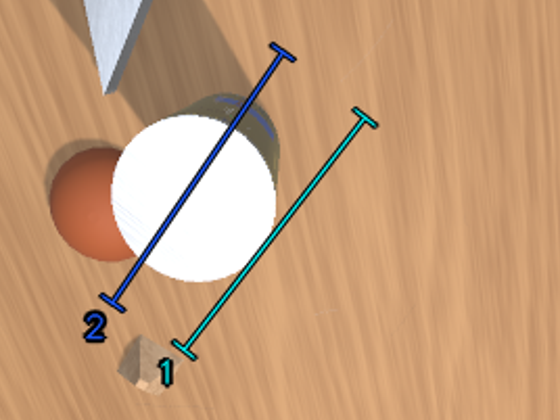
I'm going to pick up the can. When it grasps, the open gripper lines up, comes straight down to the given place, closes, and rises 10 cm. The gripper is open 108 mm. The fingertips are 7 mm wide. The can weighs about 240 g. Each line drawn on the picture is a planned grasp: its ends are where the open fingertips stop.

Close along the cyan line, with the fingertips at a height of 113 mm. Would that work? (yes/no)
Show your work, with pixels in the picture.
Open fingertips: [184, 349] and [365, 117]
Way in: clear.
The fingers overlap it by 21 mm from their tips.
They meet a corner or a slope.
That's too steep for friction to hold.
Answer: no
